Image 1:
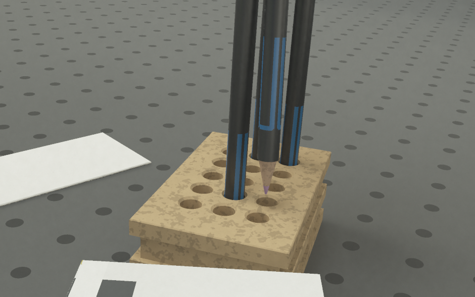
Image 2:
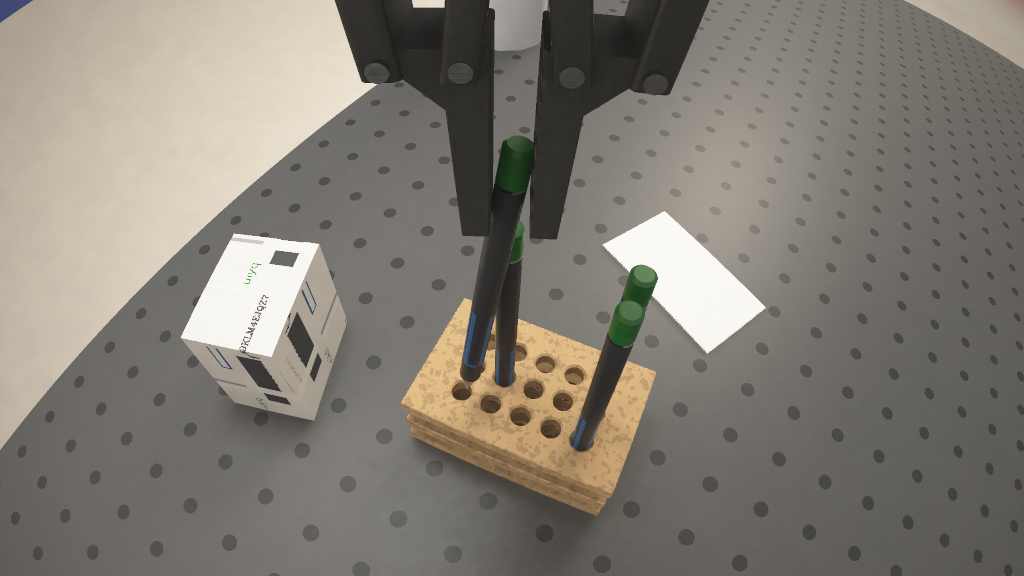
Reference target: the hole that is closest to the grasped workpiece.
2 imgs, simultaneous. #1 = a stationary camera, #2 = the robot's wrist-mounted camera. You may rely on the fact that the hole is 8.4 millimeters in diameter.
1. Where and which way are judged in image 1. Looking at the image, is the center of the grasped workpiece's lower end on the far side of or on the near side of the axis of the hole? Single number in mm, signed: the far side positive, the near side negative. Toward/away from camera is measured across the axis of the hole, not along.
3.0

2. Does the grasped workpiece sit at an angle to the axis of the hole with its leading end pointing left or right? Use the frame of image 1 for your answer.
Right

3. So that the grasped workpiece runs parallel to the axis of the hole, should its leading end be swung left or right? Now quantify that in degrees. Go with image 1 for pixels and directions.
2 deg left

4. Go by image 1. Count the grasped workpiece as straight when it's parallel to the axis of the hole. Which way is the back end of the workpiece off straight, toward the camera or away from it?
Away from the camera, by 7°.

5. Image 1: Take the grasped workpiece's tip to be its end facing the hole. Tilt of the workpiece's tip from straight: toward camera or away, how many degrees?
Toward, 7°

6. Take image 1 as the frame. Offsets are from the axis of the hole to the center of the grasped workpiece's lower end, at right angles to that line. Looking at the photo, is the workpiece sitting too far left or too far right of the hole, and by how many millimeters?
Too far right, 2.1 mm
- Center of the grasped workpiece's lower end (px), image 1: (265, 193)
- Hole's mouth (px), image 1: (258, 216)
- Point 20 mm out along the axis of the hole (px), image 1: (262, 167)
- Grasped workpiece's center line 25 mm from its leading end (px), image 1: (269, 127)
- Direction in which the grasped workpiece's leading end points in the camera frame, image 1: [-0.04, 0.96, 0.28]
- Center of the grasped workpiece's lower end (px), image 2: (466, 388)
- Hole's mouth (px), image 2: (461, 390)
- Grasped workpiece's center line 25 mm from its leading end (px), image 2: (473, 357)
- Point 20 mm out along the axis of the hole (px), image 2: (459, 367)
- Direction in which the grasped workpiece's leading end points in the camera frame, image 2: [-0.16, 0.58, 0.80]
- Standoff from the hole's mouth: 7.9 mm
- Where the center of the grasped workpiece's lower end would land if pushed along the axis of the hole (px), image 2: (467, 396)
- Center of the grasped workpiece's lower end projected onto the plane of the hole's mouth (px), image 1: (264, 212)
